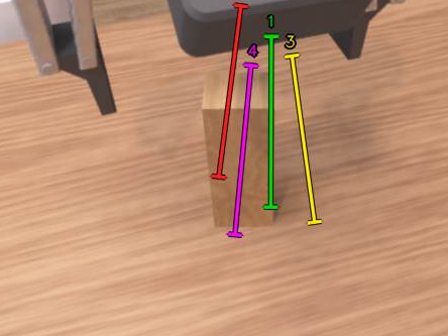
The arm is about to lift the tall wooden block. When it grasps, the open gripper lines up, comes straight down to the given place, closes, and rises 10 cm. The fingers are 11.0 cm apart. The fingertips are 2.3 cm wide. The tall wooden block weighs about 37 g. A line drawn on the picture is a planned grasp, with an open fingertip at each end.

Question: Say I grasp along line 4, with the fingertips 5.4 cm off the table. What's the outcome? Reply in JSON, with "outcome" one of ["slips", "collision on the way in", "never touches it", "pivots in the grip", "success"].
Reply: {"outcome": "success"}
